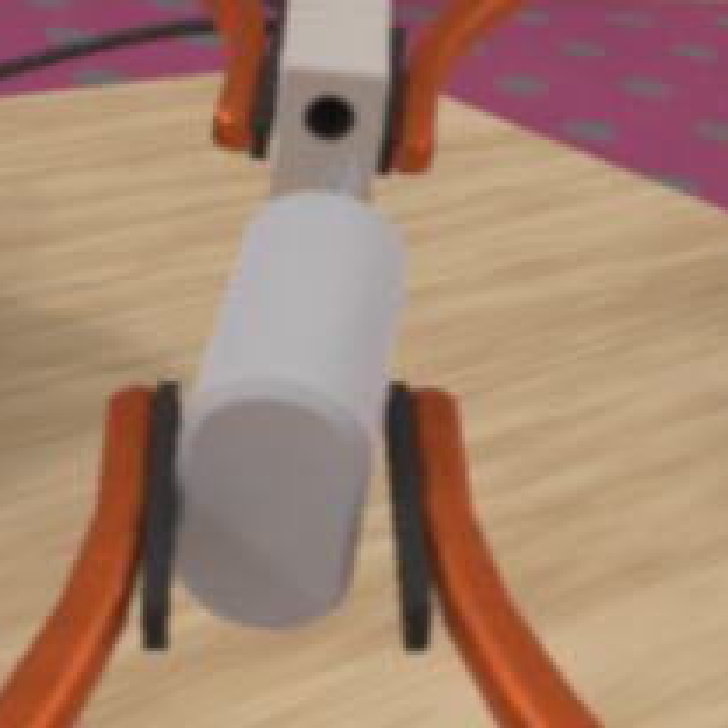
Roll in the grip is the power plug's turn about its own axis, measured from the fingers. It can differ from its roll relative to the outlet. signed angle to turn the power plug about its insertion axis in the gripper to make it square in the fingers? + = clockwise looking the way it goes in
-5°
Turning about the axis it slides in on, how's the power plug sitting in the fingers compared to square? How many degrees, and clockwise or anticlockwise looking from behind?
5 degrees clockwise
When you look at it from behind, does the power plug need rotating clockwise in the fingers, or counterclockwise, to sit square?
counterclockwise
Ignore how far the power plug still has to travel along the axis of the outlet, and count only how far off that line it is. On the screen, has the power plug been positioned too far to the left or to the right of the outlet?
It has been positioned too far to the right.
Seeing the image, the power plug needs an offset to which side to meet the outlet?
The left
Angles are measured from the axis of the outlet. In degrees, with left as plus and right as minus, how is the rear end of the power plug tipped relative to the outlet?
+6°
